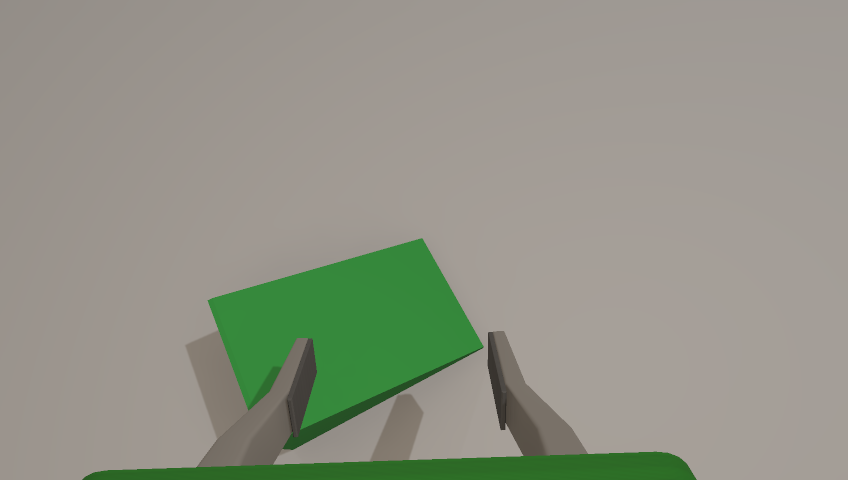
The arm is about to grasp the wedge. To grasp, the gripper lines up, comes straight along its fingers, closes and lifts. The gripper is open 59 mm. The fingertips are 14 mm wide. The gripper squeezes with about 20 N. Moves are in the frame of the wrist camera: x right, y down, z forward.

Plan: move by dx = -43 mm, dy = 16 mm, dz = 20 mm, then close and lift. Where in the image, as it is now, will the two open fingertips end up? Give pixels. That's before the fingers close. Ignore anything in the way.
(213, 387) and (368, 381)

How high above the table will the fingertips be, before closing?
35 mm

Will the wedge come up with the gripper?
No
